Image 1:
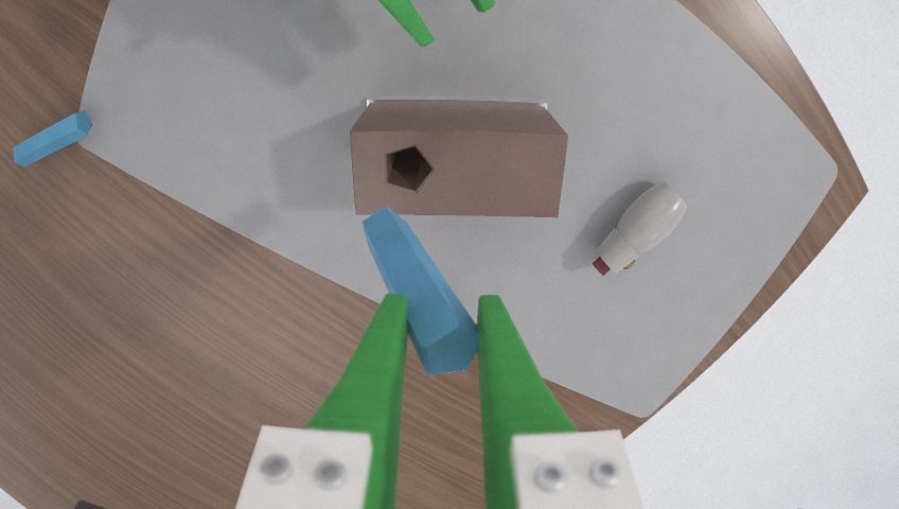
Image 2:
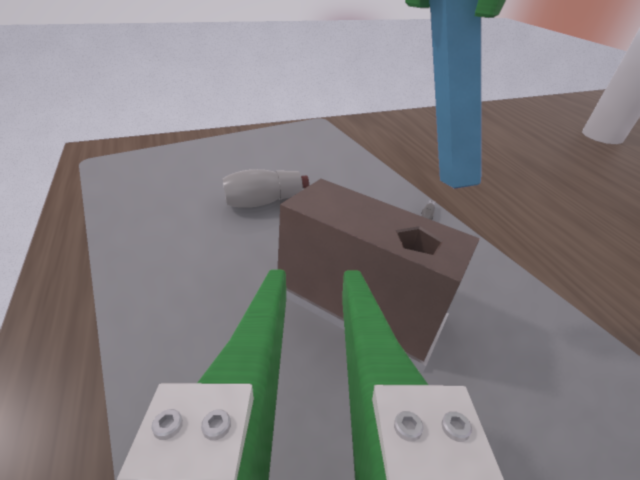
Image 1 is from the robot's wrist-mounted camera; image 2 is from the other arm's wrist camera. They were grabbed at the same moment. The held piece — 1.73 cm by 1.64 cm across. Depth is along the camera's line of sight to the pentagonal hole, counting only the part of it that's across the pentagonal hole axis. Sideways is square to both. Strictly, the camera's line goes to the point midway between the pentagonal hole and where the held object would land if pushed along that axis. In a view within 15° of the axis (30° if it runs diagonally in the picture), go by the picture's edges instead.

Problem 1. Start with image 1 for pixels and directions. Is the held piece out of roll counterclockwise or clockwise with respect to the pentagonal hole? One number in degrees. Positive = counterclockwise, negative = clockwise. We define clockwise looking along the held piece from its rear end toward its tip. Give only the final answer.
9

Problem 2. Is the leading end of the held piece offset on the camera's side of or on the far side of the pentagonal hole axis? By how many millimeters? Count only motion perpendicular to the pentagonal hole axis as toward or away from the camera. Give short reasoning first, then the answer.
Image 1: tip at (383, 227), pentagonal hole at (407, 169)
Image 2: tip at (462, 181), pentagonal hole at (419, 239)
Let g be the gap along the axis, d the offset away from image 1's camera, and s the offset to the right in image 1
s ≈ -3.9 mm
In image 1 it looks 23.1 mm out along the axis: 0.36 g + 0.93 d + 0.03 s = 23.1
In image 2 it looks 29.1 mm out along the axis: 0.84 g + 0.5 d + 0.21 s = 29.1
Solving: g = 27.0 mm, d = 14.5 mm
Final answer: Far side, 14.5 mm

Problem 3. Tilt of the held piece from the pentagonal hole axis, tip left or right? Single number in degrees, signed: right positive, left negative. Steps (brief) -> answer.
Tip at (383, 227)
50 mm back along its center line: (421, 297)
If it were straight, that would be at (363, 308)
The difference has a component of 54.6 px right
At about 3.48 px/mm, that's 54.6 / 3.48 = 15.7 mm
Its rear end leans asin(15.7 / 50) = 18° that way, so its tip points left
Final answer: -18

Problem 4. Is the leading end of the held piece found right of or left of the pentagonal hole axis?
Left

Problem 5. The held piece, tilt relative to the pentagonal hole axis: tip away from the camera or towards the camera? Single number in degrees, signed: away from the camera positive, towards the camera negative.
8
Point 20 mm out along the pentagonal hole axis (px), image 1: (403, 188)
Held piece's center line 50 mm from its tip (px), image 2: (458, 52)
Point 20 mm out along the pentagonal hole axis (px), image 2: (432, 201)
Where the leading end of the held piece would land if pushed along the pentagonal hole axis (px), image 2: (442, 233)
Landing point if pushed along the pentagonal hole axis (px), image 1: (390, 198)
